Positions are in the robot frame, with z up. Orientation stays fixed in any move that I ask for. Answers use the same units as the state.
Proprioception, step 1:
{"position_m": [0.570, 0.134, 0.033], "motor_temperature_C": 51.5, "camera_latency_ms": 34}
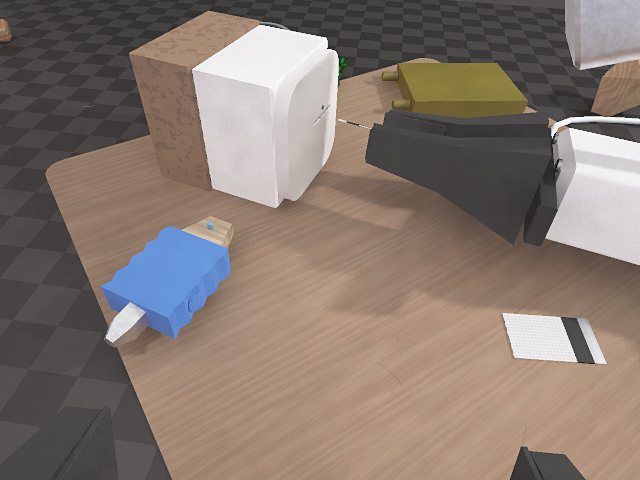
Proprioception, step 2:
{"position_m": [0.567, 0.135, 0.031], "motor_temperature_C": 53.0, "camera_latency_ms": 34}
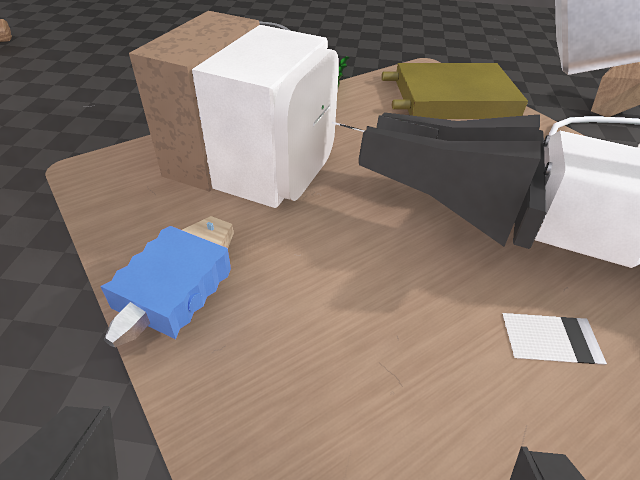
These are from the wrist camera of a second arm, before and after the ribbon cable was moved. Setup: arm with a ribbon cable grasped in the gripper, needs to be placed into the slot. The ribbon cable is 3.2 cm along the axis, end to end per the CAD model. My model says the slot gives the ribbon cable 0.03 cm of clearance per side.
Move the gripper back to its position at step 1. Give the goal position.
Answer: [0.570, 0.134, 0.033]
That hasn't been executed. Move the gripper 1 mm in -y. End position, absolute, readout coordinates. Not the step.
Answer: [0.567, 0.134, 0.031]
